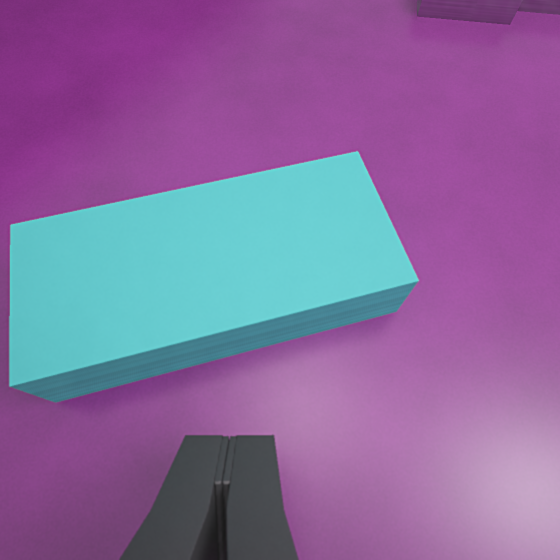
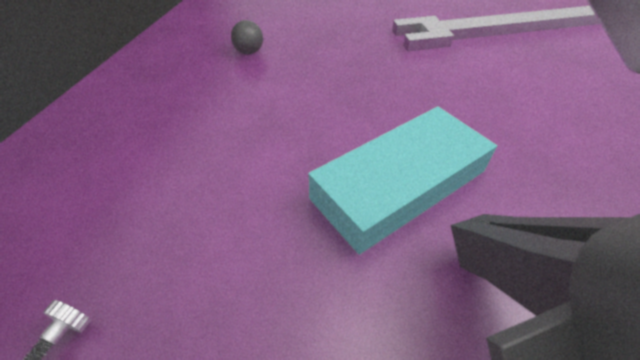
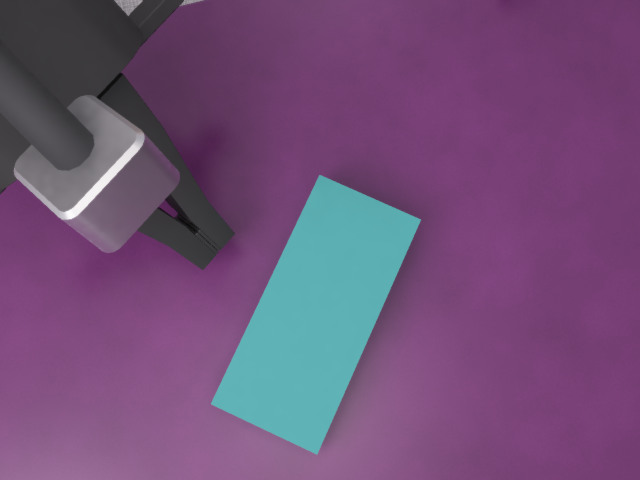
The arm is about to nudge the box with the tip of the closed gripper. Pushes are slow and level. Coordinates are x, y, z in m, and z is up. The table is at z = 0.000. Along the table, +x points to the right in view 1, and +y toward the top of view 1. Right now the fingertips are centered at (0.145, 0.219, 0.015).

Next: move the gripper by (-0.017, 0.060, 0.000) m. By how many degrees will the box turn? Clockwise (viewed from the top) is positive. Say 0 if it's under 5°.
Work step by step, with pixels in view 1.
The push goes from (231, 474) to (186, 262).
In view 1, it goes mostly up.
The center of mass is at (214, 270). Projected to the push's height, it's at (212, 266).
The push's line passes left of the center of mass.
Pushing up, left of the center of mass, turns it clockwise.
Answer: 17
